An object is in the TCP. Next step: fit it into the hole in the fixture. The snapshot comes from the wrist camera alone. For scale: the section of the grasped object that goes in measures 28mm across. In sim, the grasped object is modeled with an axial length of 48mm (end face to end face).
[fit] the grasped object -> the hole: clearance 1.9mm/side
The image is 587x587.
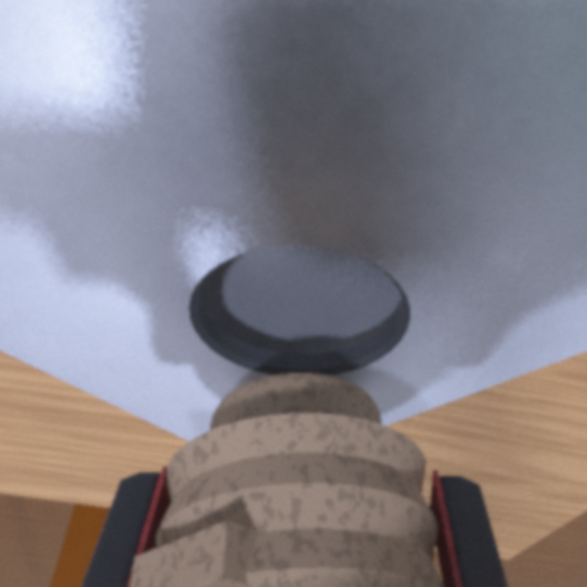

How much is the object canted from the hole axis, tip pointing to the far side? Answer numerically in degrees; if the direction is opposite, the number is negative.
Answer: +0.2

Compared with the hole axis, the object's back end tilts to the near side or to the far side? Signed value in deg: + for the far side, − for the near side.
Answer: -0.2

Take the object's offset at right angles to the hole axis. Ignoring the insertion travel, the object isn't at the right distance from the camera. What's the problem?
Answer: It's too far from the camera.

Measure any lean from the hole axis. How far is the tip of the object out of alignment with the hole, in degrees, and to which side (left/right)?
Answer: 3.1 degrees, left

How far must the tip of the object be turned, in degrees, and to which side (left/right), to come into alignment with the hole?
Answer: 3.1 degrees, right
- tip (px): (296, 416)
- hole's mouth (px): (299, 319)
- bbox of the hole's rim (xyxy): [195, 250, 403, 374]
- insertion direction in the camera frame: [0.01, -0.62, 0.79]
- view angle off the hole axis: 55.4°
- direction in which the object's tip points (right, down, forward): [-0.04, -0.62, 0.79]
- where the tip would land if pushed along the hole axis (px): (297, 385)
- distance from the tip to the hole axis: 19.4 mm
